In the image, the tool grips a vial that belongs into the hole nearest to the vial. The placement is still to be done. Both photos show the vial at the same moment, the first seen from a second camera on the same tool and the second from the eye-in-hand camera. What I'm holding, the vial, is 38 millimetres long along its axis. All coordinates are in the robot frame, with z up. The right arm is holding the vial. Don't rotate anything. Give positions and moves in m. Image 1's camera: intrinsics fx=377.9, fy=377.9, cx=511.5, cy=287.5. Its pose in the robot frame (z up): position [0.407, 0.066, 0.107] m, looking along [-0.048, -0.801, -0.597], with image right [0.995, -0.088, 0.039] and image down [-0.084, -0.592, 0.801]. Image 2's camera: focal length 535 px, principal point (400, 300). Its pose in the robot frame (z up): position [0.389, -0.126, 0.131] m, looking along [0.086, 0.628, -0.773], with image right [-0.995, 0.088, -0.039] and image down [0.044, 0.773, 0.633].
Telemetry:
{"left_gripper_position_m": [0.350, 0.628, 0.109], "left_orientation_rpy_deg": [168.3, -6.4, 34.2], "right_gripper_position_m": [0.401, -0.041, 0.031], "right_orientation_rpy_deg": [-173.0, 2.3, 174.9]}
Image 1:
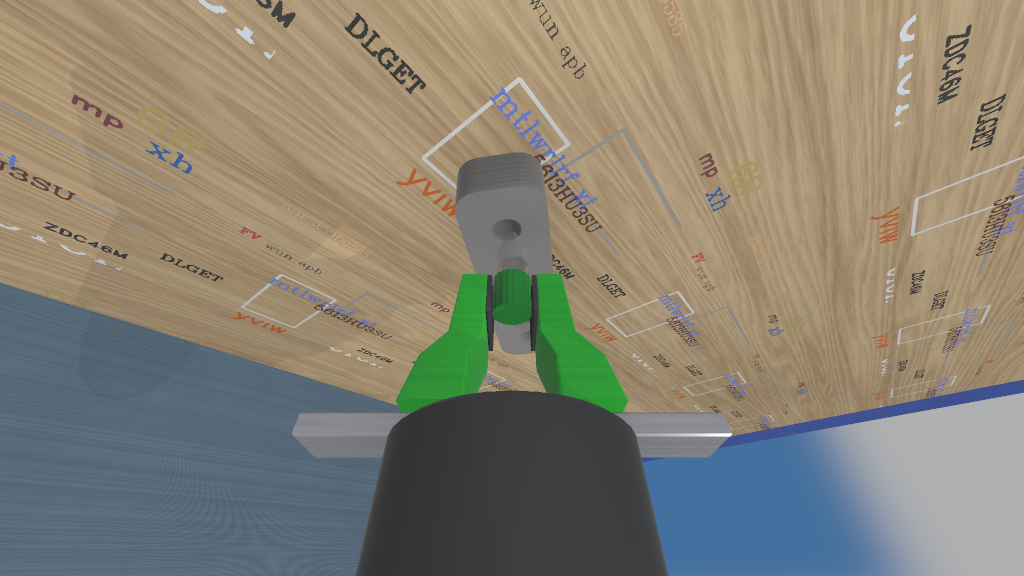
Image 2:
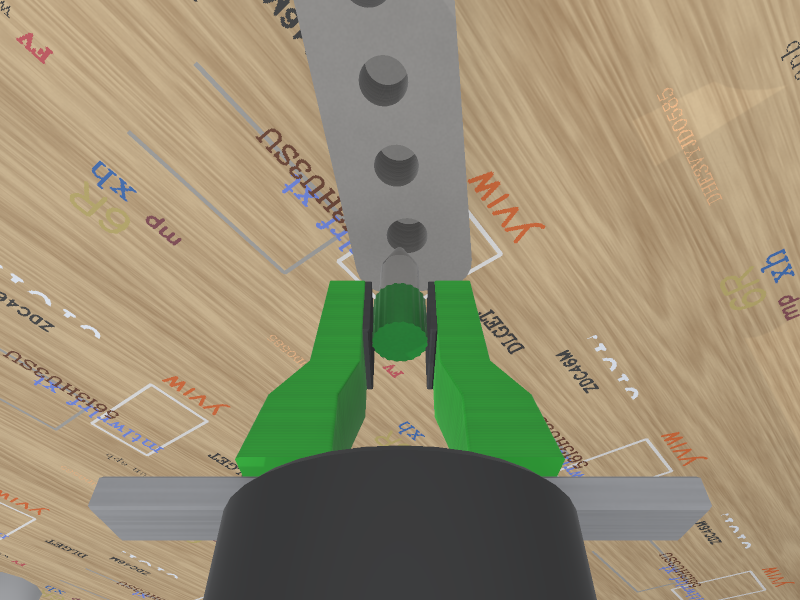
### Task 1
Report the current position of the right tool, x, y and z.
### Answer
[0.401, -0.041, 0.031]
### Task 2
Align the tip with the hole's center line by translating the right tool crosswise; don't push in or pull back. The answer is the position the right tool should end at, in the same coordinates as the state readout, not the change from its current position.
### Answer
[0.399, -0.043, 0.031]
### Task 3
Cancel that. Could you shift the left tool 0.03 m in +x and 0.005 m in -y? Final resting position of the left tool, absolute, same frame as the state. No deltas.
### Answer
[0.380, 0.623, 0.109]
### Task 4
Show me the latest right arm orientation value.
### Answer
[-173.0, 2.3, 174.9]
